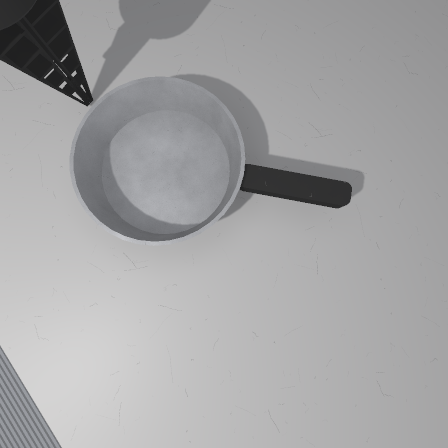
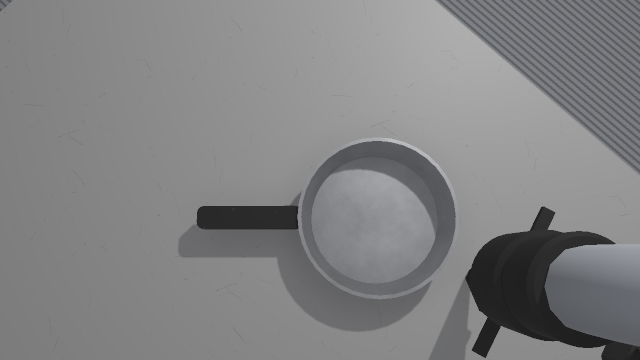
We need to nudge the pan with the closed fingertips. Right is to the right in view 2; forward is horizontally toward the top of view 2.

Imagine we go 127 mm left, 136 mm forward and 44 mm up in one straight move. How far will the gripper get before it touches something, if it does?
About 31 mm
